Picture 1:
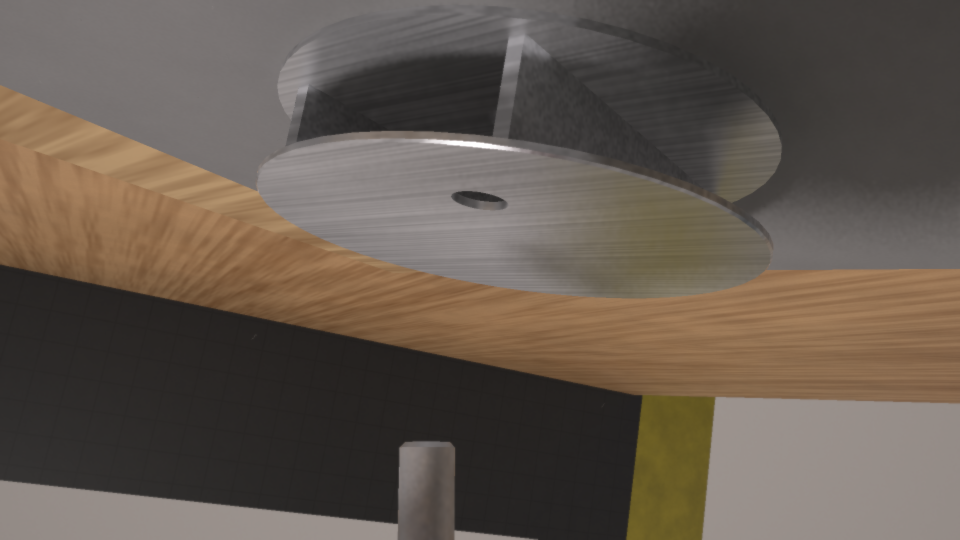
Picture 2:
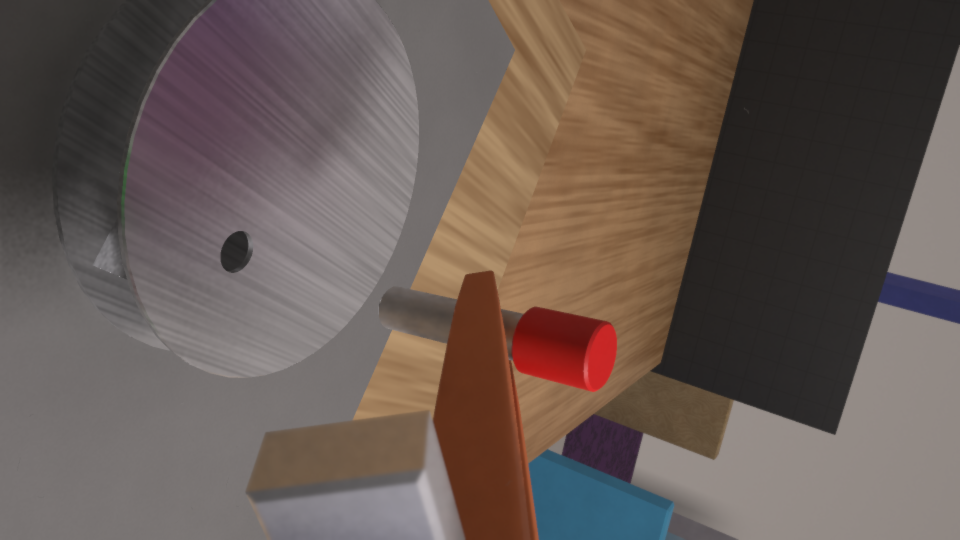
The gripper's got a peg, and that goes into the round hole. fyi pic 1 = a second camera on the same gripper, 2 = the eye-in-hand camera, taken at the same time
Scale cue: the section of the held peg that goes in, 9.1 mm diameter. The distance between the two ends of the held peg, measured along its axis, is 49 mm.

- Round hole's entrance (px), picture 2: (237, 251)
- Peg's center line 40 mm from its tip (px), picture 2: (557, 346)
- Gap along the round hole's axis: 41.5 mm
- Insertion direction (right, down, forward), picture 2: [-0.86, -0.27, 0.44]
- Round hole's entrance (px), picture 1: (479, 200)
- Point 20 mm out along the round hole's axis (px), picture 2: (303, 275)
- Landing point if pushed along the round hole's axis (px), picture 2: (246, 254)
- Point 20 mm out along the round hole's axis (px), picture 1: (461, 314)
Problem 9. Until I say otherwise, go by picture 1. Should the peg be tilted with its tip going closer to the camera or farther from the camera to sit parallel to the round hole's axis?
Closer
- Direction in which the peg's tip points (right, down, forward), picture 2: [-0.83, -0.16, 0.54]
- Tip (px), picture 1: (427, 442)
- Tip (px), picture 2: (390, 306)
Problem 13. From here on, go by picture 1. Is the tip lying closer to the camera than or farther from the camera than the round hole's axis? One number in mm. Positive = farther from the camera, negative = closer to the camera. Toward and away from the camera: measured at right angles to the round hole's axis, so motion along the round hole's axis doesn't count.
2.4
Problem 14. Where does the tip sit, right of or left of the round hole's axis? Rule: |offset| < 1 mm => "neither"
Left
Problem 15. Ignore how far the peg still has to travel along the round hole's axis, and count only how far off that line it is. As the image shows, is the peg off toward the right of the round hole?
No
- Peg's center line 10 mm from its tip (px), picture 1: (426, 505)
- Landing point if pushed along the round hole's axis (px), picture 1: (467, 203)
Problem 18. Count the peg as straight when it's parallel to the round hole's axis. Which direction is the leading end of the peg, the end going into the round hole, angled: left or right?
left
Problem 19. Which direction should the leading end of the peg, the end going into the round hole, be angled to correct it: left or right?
right
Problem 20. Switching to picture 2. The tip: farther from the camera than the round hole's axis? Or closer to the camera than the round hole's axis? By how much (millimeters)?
Farther, 3.1 mm
